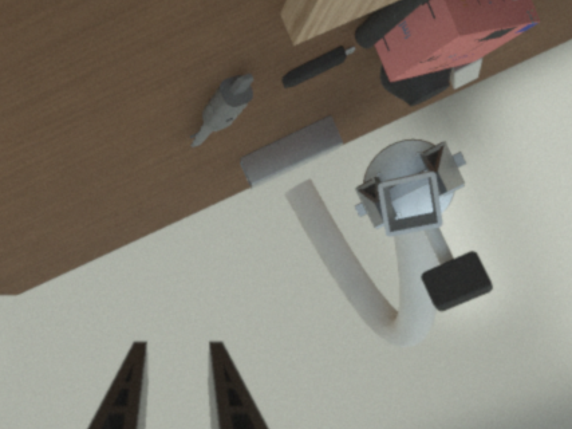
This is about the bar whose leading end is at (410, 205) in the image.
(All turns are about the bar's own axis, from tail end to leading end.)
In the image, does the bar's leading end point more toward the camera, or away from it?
toward
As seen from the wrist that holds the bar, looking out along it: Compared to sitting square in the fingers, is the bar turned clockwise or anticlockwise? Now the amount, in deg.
16° anticlockwise
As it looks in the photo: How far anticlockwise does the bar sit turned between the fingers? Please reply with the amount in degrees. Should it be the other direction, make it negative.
-16
